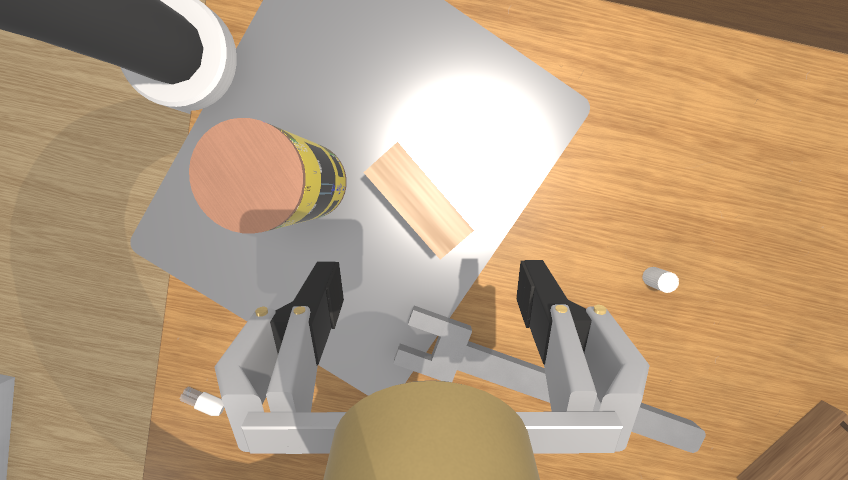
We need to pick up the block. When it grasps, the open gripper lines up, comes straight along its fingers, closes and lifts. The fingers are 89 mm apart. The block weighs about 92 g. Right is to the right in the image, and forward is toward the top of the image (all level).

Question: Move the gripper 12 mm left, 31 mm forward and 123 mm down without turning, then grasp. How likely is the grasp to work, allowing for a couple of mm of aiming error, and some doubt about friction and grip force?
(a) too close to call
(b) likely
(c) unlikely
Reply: a

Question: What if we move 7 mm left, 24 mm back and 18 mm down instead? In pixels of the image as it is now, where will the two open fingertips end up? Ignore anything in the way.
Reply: (337, 314) and (497, 314)

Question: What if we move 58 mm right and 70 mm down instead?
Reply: (448, 257) and (580, 256)
